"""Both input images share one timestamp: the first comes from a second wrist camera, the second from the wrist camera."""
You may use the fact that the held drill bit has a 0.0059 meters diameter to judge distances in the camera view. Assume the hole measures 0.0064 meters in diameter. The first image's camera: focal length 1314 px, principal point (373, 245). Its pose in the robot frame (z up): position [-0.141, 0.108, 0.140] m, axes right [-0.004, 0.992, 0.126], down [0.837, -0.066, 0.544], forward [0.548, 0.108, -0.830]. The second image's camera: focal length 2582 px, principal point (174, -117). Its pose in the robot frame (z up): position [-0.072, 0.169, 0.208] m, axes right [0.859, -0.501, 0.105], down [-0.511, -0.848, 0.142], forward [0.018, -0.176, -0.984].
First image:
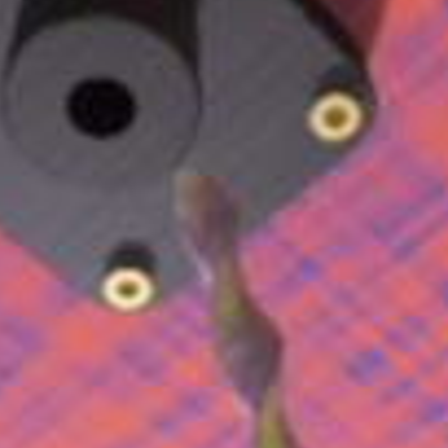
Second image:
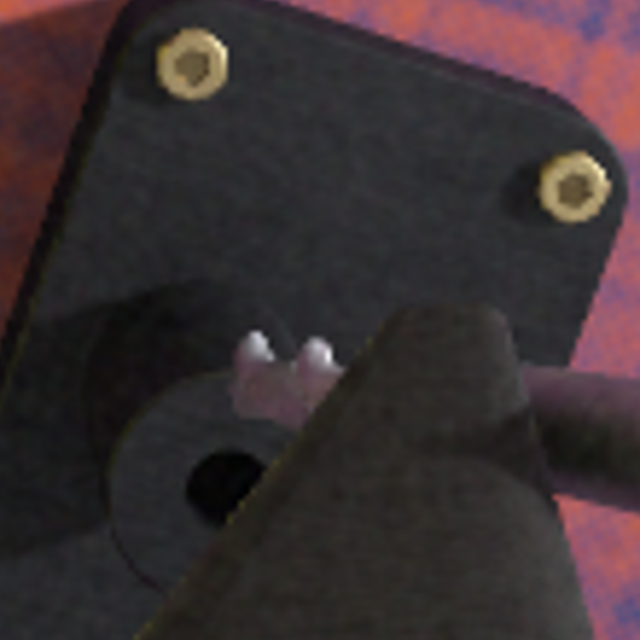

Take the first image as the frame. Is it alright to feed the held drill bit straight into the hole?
No. Swing the held drill bit's tail end 11 degrees to the left and 14 degrees toward the viewer, pivoting on its leading end. Shift the held drill bit 9.0 mm to the left and 4.9 mm toward the viewer. Then guide it straight in.
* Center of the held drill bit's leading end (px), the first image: (200, 184)
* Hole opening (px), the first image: (101, 108)
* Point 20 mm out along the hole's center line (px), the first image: (89, 226)
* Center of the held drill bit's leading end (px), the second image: (250, 375)
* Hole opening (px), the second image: (228, 492)
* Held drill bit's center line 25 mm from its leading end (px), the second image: (358, 394)
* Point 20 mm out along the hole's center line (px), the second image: (268, 609)
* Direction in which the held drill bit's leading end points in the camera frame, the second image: [-0.23, 0.14, 0.96]
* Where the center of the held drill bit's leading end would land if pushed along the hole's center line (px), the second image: (242, 354)
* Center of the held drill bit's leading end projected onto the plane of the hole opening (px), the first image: (199, 160)
